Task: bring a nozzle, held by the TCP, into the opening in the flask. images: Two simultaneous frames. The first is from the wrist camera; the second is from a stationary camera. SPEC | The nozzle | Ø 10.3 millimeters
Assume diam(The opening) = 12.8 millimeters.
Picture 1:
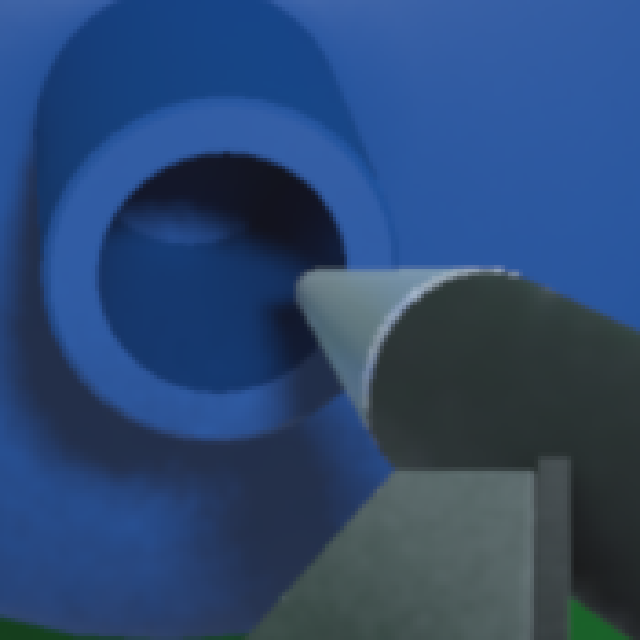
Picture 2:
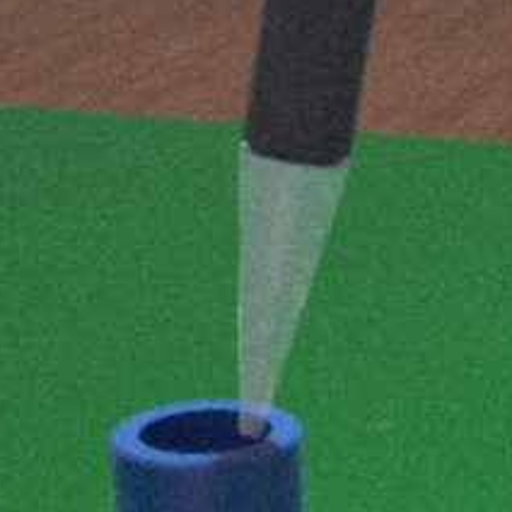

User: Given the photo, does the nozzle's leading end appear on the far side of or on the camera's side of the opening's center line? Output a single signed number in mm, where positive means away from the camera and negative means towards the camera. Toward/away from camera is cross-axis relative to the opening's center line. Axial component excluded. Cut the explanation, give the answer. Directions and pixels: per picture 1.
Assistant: 2.1
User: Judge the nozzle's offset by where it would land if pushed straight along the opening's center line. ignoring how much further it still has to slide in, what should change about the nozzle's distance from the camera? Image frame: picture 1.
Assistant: make it closer
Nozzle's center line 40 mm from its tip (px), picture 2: (316, 22)
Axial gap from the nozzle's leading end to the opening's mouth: 0.4 mm
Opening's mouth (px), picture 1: (222, 273)
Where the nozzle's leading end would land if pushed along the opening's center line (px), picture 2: (250, 436)
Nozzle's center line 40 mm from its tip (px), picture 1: (570, 439)
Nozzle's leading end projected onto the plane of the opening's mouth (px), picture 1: (314, 289)
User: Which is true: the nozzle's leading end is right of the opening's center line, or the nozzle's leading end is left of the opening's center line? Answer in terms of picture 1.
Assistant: Right
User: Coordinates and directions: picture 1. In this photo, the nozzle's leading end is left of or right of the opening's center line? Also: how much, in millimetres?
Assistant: Right, 4.3 mm
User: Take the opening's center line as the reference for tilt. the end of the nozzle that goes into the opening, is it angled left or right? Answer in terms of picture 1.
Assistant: left
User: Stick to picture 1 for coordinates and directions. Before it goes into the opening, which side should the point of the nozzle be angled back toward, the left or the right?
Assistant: It should be angled back toward the right.
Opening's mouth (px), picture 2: (205, 431)
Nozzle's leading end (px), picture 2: (249, 433)
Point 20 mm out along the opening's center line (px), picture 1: (251, 399)
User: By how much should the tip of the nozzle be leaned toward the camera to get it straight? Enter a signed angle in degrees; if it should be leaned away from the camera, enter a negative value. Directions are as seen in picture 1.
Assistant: 5.2°
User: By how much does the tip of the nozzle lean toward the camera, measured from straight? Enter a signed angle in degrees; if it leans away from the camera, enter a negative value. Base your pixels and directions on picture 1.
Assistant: -5.2°
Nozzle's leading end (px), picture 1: (315, 291)
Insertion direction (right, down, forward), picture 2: [0.02, 0.96, 0.28]
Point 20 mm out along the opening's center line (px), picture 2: (194, 231)
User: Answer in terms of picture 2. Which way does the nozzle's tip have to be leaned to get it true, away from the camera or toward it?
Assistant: Away
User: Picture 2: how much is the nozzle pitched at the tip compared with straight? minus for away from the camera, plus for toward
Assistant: +4.5°
